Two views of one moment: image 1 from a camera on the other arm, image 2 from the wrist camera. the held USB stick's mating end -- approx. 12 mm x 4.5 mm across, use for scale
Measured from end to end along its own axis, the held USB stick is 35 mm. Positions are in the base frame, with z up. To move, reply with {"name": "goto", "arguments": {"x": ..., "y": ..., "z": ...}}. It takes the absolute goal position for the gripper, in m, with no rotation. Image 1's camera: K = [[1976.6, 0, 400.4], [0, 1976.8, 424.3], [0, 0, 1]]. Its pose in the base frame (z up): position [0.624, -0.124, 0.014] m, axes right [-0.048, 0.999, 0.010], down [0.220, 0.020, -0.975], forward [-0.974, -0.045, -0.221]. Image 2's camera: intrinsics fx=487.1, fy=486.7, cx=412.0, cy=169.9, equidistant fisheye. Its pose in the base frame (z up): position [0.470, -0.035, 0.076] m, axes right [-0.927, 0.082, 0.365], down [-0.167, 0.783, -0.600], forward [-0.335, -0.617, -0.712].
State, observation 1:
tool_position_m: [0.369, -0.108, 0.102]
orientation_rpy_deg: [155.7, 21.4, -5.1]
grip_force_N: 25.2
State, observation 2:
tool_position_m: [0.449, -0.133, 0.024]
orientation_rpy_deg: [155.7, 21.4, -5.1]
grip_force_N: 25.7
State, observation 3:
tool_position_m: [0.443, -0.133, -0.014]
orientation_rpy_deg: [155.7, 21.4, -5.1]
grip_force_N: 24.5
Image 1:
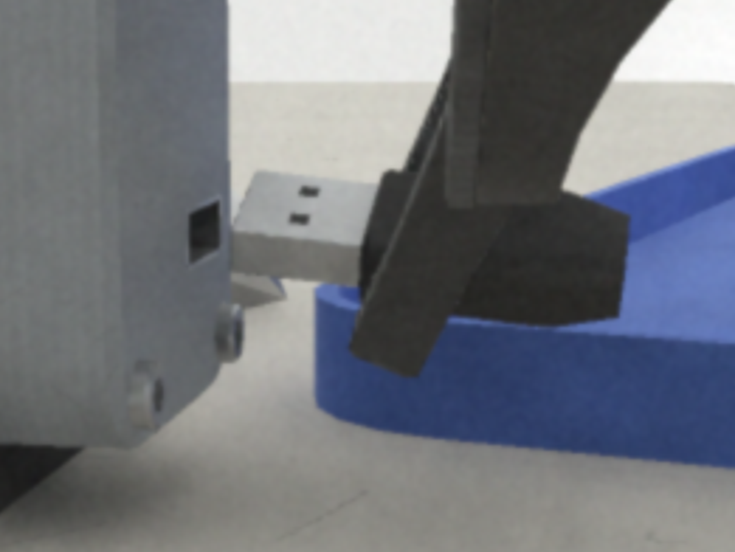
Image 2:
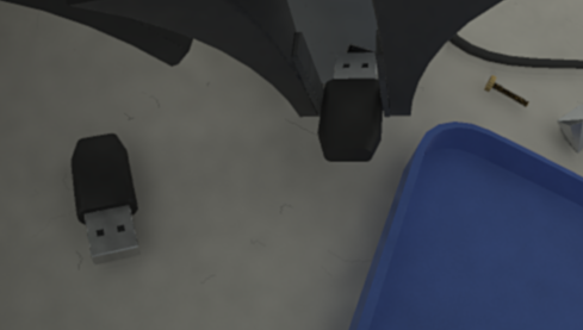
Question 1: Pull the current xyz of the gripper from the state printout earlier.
[0.443, -0.133, -0.014]

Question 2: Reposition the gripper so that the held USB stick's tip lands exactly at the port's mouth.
{"name": "goto", "arguments": {"x": 0.440, "y": -0.137, "z": -0.016}}

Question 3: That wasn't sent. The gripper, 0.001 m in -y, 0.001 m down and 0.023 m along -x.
{"name": "goto", "arguments": {"x": 0.420, "y": -0.134, "z": -0.015}}

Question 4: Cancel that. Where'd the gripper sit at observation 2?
[0.449, -0.133, 0.024]
